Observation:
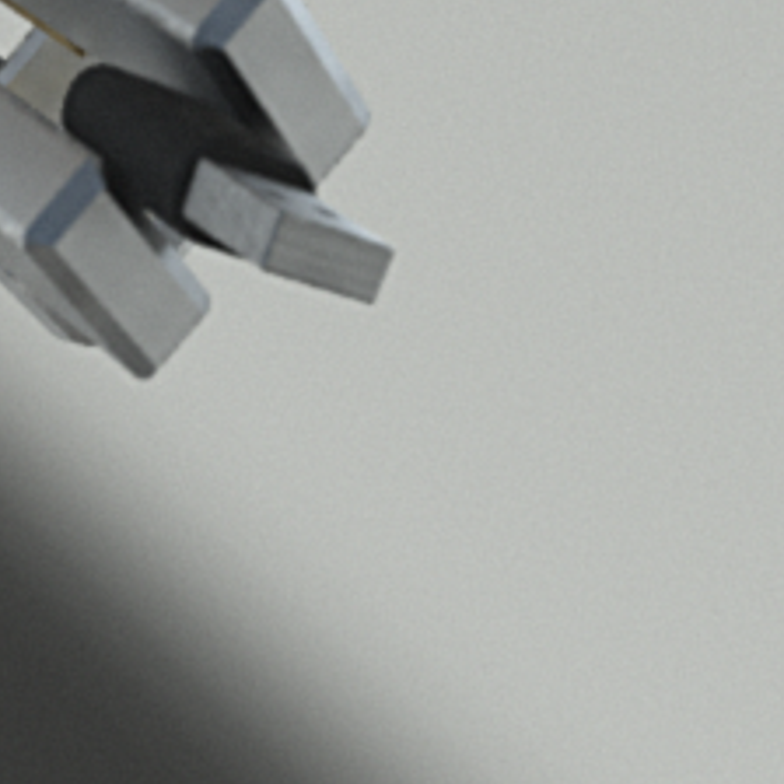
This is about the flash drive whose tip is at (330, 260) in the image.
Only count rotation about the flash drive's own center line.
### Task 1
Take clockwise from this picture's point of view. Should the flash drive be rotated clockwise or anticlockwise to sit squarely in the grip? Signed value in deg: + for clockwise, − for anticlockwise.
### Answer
27
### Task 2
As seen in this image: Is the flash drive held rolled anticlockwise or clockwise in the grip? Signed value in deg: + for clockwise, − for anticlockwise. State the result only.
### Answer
-27
